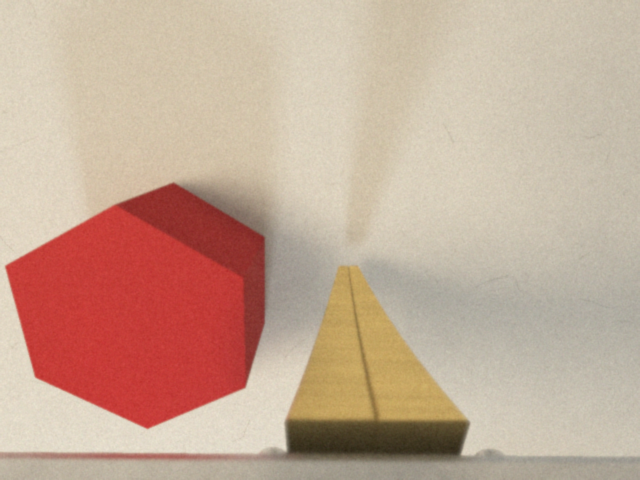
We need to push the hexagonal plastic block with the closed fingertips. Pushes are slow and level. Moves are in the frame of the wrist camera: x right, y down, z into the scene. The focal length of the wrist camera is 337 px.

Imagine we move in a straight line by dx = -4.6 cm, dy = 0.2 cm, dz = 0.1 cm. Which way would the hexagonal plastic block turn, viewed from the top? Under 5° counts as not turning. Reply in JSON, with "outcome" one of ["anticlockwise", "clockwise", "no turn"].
{"outcome": "no turn"}

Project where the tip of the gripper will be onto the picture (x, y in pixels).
(227, 287)

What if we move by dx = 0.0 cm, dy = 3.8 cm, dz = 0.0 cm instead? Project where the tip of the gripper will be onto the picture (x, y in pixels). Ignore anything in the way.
(347, 381)
